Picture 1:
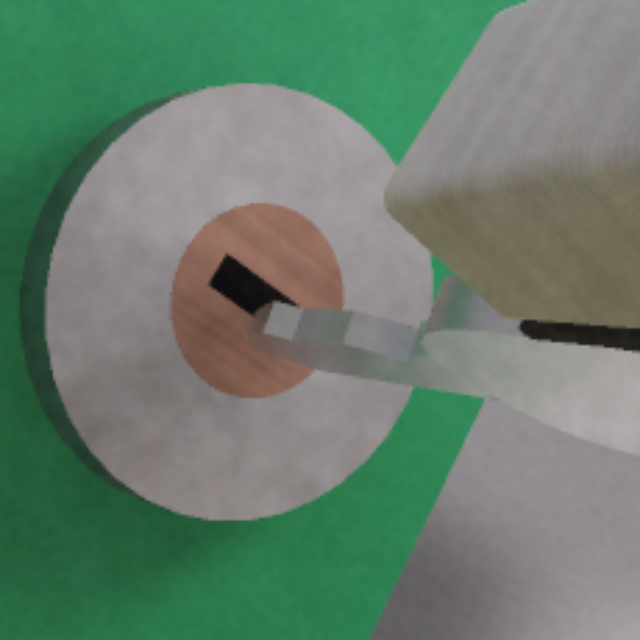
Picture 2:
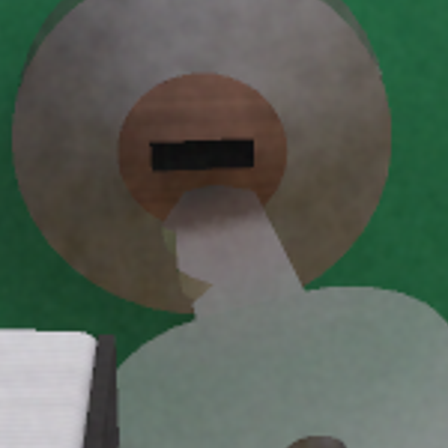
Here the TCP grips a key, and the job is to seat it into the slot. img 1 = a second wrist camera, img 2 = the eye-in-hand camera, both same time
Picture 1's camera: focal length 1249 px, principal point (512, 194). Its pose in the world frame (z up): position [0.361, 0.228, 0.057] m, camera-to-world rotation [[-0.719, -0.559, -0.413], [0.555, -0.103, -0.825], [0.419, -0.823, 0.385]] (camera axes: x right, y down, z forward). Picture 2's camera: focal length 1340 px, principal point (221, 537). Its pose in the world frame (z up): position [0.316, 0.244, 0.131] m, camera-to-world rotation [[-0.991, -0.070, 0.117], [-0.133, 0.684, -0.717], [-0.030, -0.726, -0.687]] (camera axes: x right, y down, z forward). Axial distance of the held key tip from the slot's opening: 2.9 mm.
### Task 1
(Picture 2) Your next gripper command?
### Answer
Swing the key's rear end 10° left and 4° away from the camera, pivoting on its tip. Twist it 8° clockwise, as seen from its rear end. Move the key 3 mm towards the camera. Then guide it straight in.
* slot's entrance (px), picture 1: (261, 300)
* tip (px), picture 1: (262, 332)
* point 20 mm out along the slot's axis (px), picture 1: (429, 316)
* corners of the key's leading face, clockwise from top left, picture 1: (256, 311), (280, 324), (268, 353), (244, 340)
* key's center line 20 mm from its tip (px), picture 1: (482, 363)
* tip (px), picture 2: (201, 200)
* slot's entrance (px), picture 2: (202, 154)
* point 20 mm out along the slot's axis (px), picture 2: (206, 287)
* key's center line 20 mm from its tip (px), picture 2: (251, 319)
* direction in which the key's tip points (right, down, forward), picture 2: [-0.19, -0.62, 0.76]
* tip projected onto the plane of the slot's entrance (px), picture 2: (201, 182)
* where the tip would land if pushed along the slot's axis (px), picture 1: (241, 329)
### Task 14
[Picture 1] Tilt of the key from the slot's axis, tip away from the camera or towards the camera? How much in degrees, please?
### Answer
10° towards
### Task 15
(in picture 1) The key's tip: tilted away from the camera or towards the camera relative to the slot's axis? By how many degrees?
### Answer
10° towards
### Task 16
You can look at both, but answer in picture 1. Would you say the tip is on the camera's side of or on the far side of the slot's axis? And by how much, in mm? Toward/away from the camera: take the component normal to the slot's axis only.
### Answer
1 mm to the camera's side
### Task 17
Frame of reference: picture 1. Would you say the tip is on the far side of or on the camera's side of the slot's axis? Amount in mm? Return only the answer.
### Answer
1 mm to the camera's side
